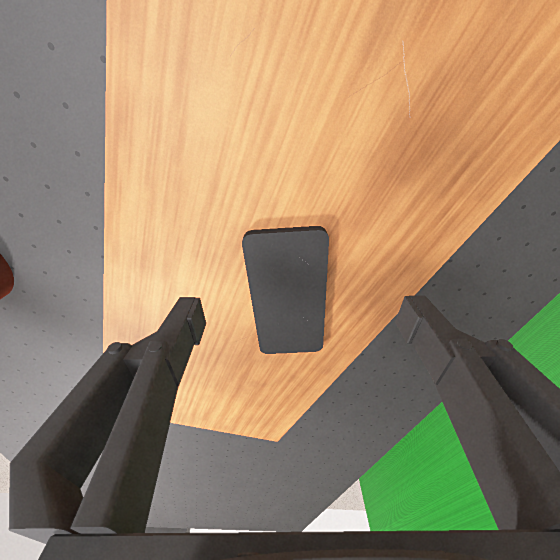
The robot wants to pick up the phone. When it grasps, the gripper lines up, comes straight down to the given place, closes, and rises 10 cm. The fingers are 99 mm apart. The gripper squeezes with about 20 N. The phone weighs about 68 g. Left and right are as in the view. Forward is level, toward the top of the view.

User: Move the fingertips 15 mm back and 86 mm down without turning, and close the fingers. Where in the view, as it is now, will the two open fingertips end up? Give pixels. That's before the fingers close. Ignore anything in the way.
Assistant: (232, 254) and (351, 253)

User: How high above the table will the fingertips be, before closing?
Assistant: 5 mm

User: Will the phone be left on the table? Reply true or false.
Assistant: false

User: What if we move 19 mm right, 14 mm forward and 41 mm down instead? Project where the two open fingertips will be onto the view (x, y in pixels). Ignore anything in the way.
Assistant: (247, 248) and (409, 247)

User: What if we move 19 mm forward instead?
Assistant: (196, 279) and (410, 278)

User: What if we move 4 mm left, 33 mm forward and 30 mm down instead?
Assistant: (199, 224) and (386, 223)

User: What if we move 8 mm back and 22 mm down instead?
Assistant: (215, 295) and (380, 294)
